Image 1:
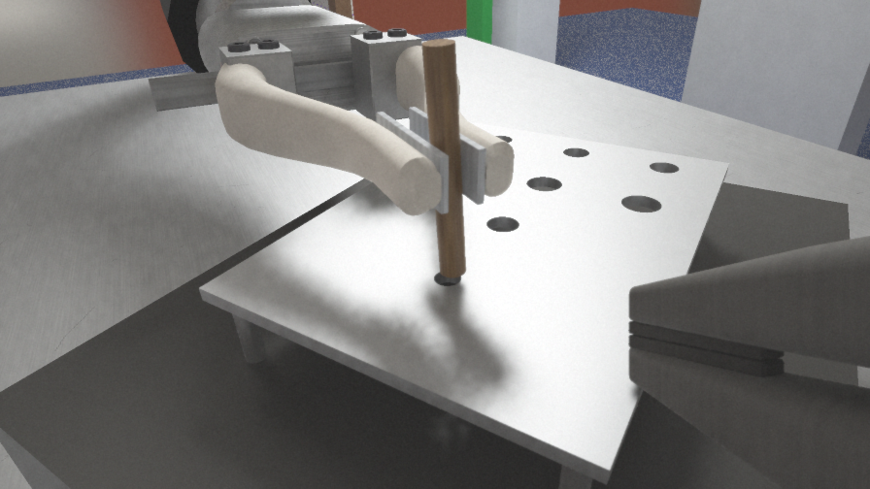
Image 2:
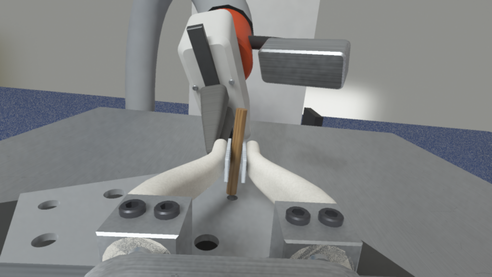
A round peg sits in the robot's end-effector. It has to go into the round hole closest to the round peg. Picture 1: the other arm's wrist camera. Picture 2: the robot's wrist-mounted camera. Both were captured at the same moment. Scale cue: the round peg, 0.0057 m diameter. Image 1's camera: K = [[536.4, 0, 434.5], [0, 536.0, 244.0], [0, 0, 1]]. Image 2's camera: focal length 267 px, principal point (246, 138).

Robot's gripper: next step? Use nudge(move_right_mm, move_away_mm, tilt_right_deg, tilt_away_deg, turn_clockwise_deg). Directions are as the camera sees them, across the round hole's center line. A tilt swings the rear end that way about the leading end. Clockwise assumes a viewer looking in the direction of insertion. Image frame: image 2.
nudge(0.9, -1.0, -2, 0, 0)
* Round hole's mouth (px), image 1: (447, 278)
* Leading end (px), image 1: (453, 270)
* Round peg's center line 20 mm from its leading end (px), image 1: (447, 186)
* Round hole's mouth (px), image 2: (232, 197)
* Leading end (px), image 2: (231, 192)
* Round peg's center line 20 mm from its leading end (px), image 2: (235, 159)
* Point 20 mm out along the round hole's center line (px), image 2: (235, 163)
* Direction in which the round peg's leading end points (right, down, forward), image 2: [-0.13, 0.95, 0.29]
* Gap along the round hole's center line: 2 mm
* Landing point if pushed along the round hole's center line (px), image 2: (230, 196)
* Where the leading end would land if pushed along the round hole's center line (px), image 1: (453, 279)
